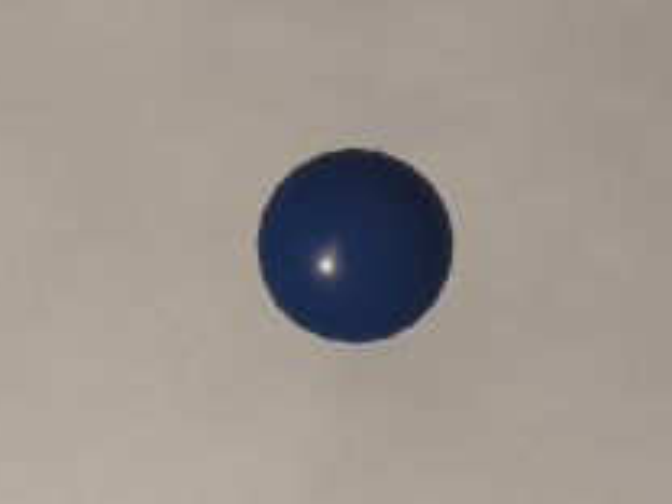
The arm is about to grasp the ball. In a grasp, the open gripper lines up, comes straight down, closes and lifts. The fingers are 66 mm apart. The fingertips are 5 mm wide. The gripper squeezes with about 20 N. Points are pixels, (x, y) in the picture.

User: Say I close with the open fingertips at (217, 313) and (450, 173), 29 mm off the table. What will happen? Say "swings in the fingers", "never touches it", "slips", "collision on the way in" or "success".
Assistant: success
